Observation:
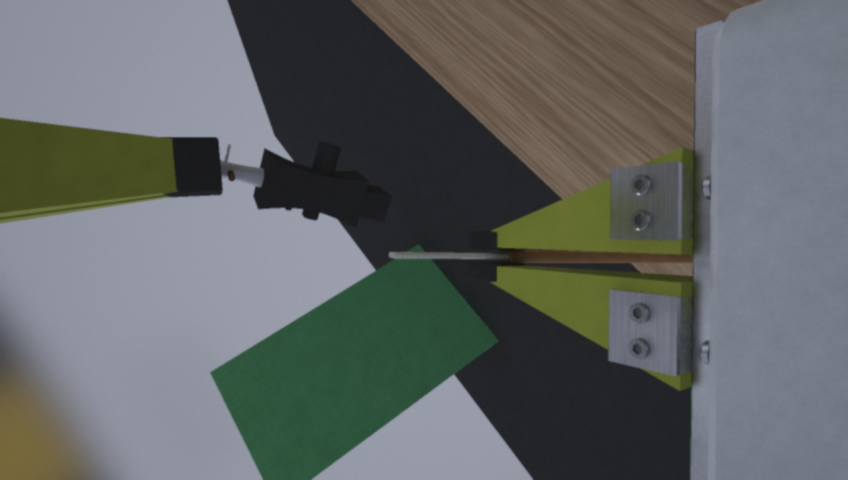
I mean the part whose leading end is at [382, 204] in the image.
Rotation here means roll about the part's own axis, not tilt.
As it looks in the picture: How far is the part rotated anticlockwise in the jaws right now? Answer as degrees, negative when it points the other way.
-16

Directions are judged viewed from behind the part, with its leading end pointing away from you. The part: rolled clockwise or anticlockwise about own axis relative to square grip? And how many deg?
clockwise, 16 deg

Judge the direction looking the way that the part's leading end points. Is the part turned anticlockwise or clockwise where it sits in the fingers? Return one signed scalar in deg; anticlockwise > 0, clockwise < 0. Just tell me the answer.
-16
